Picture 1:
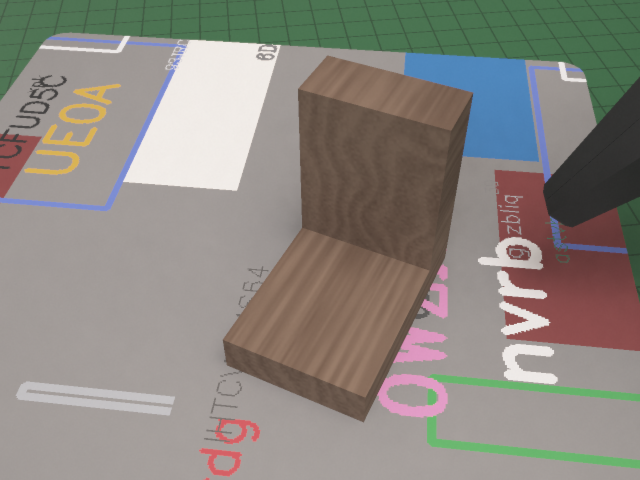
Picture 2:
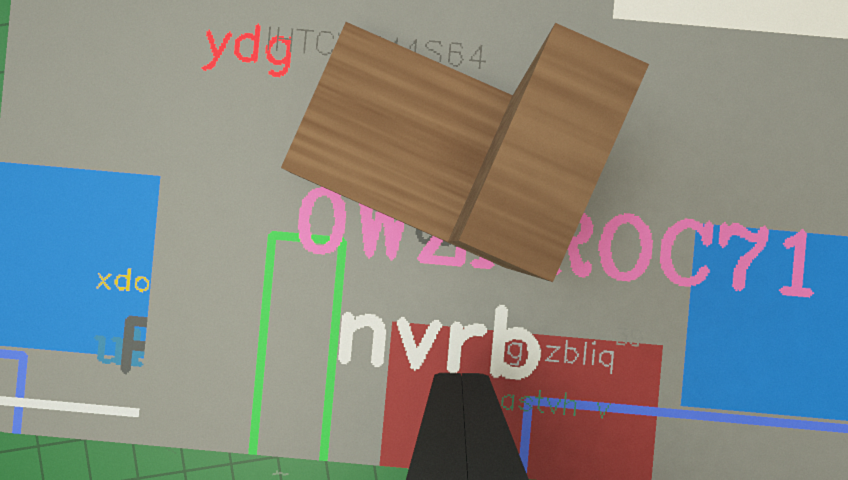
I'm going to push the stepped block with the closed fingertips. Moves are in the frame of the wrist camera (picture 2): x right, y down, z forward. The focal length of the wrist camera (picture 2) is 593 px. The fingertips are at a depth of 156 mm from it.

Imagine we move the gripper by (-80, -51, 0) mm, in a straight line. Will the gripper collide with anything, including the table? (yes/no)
no
